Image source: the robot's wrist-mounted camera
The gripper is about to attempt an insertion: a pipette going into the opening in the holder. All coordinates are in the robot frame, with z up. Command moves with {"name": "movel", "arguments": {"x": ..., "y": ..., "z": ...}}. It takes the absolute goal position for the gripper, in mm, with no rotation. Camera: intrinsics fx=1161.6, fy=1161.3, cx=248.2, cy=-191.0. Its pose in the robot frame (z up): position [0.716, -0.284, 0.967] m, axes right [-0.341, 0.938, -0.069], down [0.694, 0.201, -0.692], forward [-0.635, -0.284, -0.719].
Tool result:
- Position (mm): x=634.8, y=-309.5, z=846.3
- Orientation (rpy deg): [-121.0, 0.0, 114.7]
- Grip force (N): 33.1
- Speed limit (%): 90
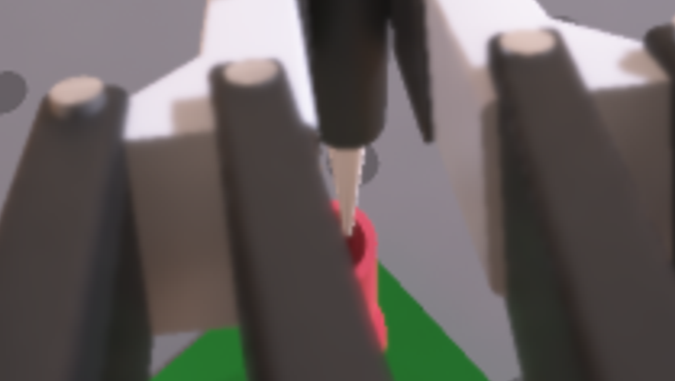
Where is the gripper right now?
x=634.8, y=-309.5, z=846.3

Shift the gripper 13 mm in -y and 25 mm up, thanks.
{"name": "movel", "arguments": {"x": 634.8, "y": -322.5, "z": 871.3}}

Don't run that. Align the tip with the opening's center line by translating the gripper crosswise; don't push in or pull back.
{"name": "movel", "arguments": {"x": 637.3, "y": -311.4, "z": 846.3}}
